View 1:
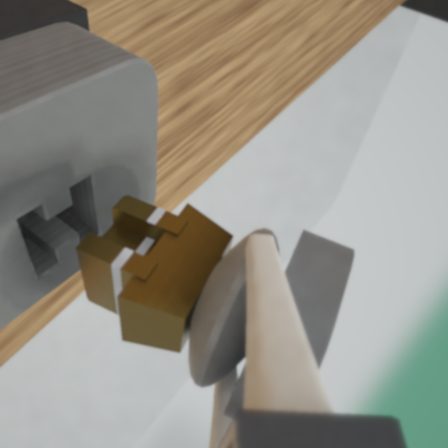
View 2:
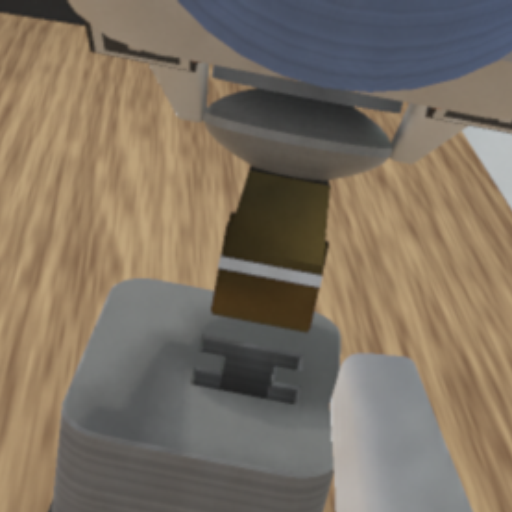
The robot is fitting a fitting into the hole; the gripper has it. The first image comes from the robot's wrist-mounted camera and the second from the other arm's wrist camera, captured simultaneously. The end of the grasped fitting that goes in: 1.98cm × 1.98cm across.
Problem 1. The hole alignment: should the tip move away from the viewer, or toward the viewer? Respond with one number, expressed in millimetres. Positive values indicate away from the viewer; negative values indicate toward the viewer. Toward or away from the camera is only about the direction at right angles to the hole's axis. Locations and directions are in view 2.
-2.4
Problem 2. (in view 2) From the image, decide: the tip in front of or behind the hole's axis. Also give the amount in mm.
behind, 2.4 mm
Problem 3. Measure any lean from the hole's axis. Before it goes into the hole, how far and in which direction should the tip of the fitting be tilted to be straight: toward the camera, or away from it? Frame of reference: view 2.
13° away from the camera
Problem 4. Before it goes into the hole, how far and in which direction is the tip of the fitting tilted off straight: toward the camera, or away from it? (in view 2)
13° toward the camera
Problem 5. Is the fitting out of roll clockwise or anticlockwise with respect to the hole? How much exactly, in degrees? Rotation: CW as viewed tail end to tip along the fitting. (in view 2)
0 deg
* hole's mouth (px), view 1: x=64, y=228
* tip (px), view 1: x=104, y=247
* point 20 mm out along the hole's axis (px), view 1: x=122, y=271
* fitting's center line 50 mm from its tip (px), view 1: x=298, y=334
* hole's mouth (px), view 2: x=248, y=368
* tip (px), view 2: x=260, y=313
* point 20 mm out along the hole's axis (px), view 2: x=267, y=279
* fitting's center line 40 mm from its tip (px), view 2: x=303, y=104
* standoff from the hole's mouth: 11.5 mm
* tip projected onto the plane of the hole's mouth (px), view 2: x=250, y=363
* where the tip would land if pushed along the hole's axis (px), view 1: x=72, y=223
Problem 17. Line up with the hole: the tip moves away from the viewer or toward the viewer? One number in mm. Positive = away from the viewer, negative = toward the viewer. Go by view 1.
-1.2
